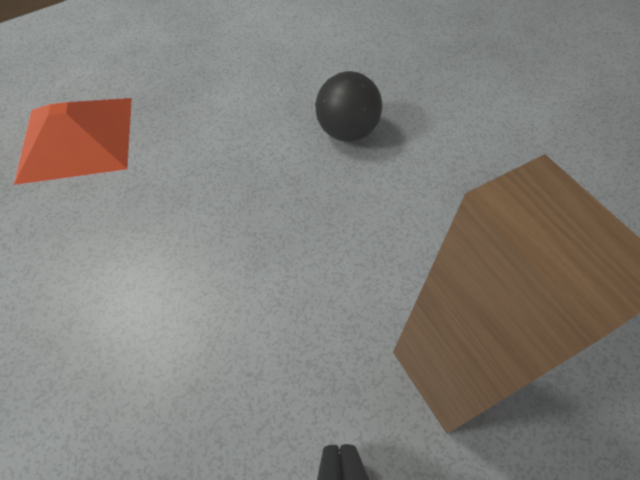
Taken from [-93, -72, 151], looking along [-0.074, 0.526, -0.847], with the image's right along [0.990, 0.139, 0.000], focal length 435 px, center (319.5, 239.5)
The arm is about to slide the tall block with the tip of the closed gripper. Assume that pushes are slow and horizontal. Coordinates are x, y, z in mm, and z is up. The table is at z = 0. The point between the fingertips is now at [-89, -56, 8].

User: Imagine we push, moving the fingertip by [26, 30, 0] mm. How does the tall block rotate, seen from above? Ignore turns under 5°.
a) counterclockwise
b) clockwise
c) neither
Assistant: b
